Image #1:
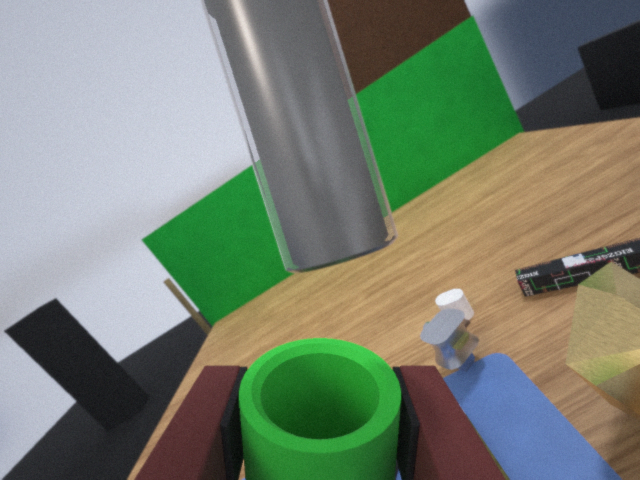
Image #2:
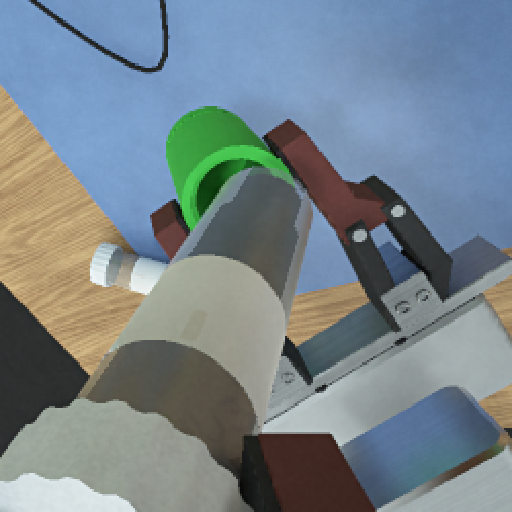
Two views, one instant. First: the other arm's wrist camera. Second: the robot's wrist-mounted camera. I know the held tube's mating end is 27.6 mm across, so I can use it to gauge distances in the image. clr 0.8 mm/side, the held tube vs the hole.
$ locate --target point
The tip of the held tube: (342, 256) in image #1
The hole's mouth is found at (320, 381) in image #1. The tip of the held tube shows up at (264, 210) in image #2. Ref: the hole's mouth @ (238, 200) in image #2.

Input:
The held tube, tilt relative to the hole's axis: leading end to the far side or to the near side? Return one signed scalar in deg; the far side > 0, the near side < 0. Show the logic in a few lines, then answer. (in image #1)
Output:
If it were straight, the held tube would be seen about 73° from end-on
It's seen about 84° from end-on
Its back end leans 84 - 73 = 11° to the far side, so its leading end points to the near side
=> -11
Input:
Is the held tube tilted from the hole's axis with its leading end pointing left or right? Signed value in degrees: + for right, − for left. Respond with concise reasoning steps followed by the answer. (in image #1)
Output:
Leading end at (342, 256)
50 mm back along its center line: (279, 51)
If it were straight, that would be at (346, 15)
The difference has a component of 70.7 px left
At about 4.63 px/mm, that's 70.7 / 4.63 = 15.3 mm
Its back end leans asin(15.3 / 50) = 18° that way, so its leading end points right
=> 18
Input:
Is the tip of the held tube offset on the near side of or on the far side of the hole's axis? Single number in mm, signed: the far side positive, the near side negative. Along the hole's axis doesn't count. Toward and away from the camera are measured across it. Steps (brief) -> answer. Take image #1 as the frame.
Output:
Image #1: leading end at (342, 256), hole at (320, 381)
Image #2: leading end at (264, 210), hole at (238, 200)
Let g be the gap along the axis, d the offset away from image #1's camera, and s the offset to the right in image #1
s ≈ 5.1 mm
In image #1 it looks 27.2 mm out along the axis: 0.78 g + 0.63 d - 0.02 s = 27.2
In image #2 it looks 6.2 mm out along the axis: 0.38 g - 0.93 d - 0.05 s = 6.2
Solving: g = 30.5 mm, d = 5.5 mm
=> 5.5
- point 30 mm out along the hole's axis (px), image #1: (320, 266)
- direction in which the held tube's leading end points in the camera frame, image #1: [0.30, 0.95, 0.03]
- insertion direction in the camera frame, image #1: [0.00, 0.97, 0.25]
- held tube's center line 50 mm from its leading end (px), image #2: (230, 284)
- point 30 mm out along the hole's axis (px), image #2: (258, 233)
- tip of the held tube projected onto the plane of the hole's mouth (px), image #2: (243, 179)
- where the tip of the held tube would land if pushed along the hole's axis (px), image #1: (340, 367)
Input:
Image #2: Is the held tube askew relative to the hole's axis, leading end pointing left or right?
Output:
right
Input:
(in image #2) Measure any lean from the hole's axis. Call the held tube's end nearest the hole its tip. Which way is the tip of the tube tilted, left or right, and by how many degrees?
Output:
Right, 21 degrees
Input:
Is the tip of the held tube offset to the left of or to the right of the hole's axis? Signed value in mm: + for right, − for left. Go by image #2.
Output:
1.1
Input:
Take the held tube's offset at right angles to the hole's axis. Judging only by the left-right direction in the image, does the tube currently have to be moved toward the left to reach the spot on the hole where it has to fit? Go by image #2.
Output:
Yes
